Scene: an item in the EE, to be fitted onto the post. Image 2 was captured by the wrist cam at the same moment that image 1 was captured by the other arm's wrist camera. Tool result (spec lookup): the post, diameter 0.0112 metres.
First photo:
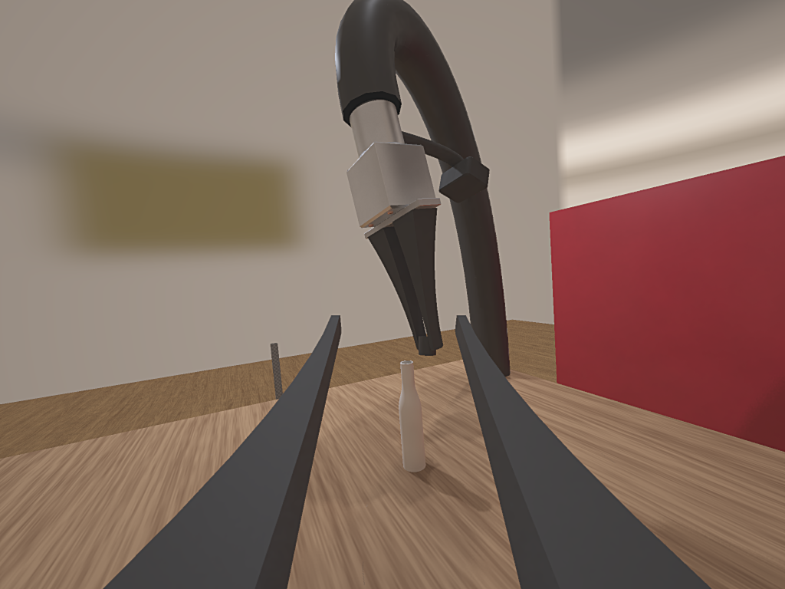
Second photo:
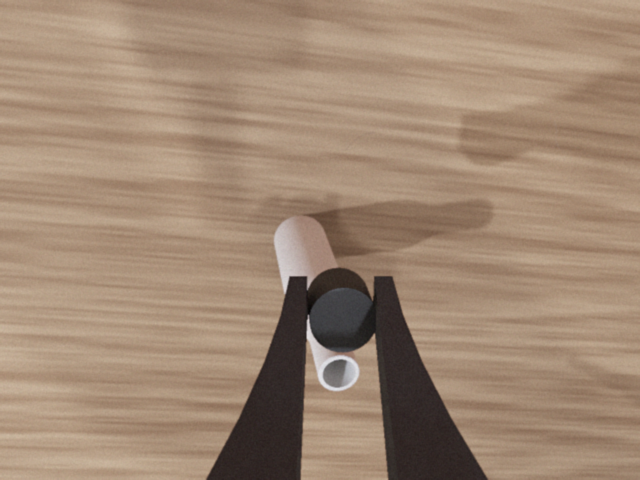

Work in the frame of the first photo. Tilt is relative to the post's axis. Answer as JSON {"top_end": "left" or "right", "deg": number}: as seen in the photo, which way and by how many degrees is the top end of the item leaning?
{"top_end": "right", "deg": 4}
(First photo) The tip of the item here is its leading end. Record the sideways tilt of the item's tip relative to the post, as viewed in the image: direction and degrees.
Left, 4°
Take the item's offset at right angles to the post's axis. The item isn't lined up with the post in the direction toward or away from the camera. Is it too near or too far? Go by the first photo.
Too far
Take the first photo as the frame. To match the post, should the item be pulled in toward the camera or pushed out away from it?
Pulled in
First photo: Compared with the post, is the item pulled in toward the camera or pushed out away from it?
Pushed out
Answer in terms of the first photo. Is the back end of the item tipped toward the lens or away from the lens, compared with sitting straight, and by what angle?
Away from the lens, 9°
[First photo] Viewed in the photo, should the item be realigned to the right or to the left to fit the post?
Left
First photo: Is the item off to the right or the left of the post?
It's off to the right.
